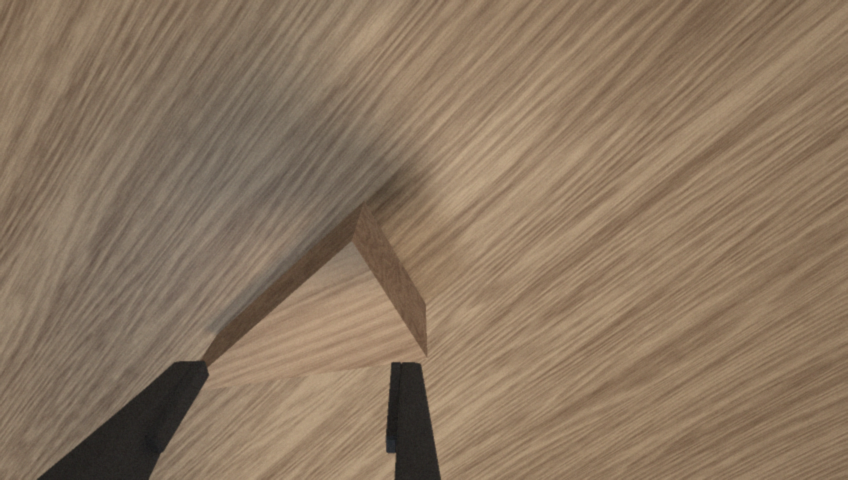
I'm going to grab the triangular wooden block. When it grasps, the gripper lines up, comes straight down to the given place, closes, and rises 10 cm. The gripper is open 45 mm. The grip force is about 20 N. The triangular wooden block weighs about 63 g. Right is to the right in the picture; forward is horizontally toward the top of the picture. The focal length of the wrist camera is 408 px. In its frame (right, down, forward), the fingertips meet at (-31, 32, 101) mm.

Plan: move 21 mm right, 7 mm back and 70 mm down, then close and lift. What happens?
A finger hits the triangular wooden block on the way in.
